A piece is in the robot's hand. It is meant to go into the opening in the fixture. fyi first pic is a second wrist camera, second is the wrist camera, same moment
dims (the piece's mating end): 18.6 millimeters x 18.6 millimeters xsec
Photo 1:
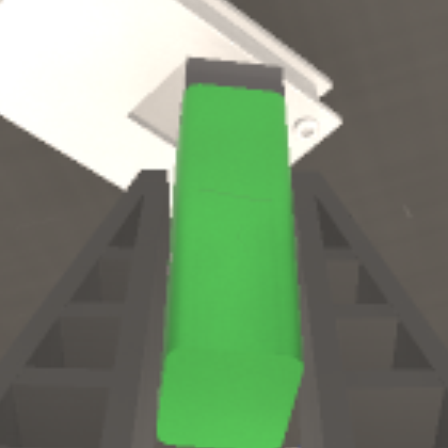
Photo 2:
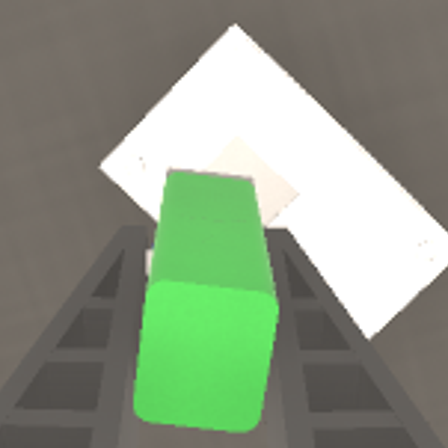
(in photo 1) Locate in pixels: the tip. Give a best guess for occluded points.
[229, 98]

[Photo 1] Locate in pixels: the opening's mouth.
[191, 110]

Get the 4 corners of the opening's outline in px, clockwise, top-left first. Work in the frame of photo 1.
[125, 115], [188, 57], [257, 106], [194, 160]

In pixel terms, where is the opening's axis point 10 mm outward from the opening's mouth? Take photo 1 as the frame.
[194, 142]

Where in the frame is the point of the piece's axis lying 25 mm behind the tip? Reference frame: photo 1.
[228, 177]

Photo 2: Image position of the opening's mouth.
[239, 194]

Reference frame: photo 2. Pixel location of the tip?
[204, 211]

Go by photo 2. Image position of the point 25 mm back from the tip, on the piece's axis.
[204, 247]

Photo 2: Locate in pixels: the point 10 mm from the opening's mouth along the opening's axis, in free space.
[236, 203]

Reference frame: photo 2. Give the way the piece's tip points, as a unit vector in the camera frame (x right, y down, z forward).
[0.03, -0.27, 0.96]

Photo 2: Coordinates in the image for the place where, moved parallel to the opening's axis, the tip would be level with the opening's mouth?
[205, 210]

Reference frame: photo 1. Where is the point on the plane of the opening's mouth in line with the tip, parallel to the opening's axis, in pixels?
[228, 94]

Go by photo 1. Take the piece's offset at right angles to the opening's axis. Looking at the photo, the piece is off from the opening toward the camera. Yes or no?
Yes

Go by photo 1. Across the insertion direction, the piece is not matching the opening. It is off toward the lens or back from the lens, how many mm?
Toward the lens, 3.2 mm.

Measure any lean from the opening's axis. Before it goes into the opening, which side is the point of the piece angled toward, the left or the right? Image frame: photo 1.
It's angled toward the right.

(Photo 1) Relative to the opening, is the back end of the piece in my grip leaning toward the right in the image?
No

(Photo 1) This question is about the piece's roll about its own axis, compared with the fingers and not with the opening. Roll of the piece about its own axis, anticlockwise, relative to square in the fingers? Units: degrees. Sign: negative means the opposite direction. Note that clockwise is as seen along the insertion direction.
-7

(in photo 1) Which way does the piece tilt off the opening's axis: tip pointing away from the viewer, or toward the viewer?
away

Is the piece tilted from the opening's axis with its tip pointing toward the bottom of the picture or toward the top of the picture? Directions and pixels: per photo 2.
up

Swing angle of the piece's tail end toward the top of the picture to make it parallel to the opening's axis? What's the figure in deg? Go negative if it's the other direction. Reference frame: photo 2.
+3

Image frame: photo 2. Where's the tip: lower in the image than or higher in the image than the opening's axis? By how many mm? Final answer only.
lower, 3.8 mm
